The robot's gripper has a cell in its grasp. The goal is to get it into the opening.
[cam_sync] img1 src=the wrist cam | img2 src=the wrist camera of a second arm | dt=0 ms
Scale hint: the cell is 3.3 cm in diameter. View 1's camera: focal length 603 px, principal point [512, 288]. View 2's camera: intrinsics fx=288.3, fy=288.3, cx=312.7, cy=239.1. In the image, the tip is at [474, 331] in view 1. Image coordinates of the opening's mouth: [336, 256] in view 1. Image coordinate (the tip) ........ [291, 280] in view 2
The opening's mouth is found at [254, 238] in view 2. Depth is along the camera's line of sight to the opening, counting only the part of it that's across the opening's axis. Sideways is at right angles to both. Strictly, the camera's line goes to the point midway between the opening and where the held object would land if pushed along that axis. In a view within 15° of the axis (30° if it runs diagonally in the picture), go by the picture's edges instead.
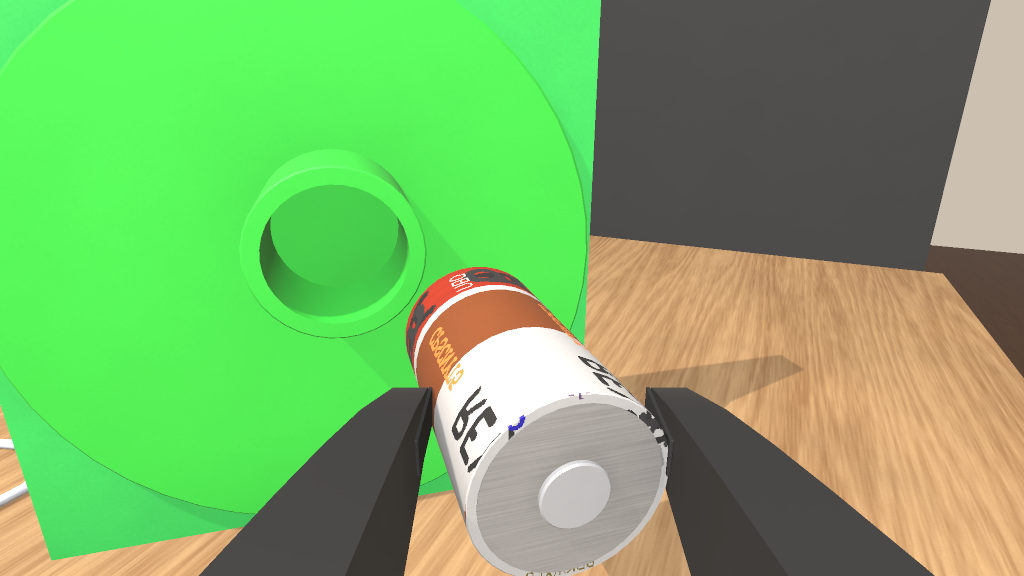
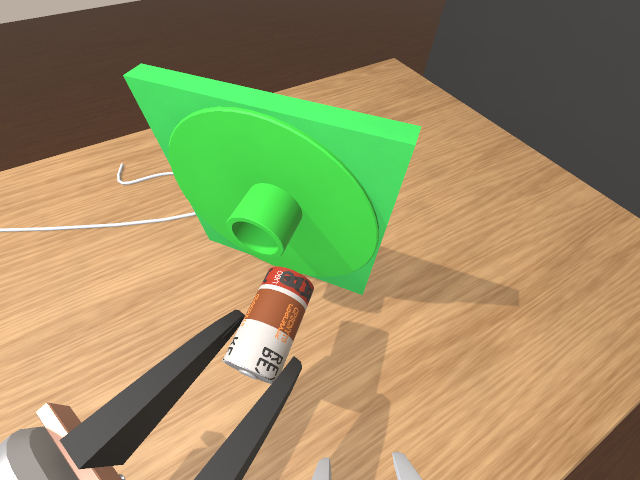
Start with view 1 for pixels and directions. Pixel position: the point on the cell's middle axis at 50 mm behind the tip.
[547, 450]
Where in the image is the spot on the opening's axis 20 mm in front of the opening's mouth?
[337, 284]
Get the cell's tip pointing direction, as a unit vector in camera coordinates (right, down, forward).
[-0.30, -0.33, 0.90]
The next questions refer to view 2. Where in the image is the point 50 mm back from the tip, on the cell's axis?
[257, 353]
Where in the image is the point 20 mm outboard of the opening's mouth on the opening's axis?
[239, 263]
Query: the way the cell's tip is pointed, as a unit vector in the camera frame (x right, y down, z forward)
[0.34, -0.77, 0.53]
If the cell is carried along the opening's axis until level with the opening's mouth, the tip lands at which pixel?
[297, 267]
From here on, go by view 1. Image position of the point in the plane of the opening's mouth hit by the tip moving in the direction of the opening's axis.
[465, 315]
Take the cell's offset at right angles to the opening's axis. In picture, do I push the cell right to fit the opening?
No
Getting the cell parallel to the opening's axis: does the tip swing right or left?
Right
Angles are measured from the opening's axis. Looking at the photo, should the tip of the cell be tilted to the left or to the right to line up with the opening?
To the right.
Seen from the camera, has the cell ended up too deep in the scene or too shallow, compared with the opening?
Too deep
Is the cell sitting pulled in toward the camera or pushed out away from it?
Pushed out away from the camera, 24.6 mm.
